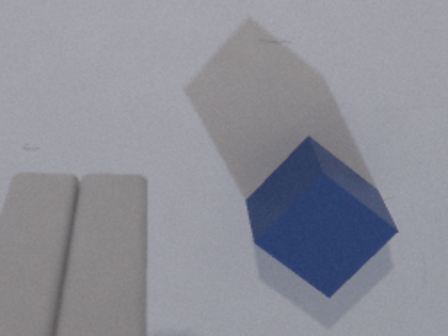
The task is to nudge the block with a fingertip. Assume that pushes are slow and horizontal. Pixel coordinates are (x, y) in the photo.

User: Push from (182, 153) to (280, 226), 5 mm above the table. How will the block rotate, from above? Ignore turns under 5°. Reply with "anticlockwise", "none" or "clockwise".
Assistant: anticlockwise
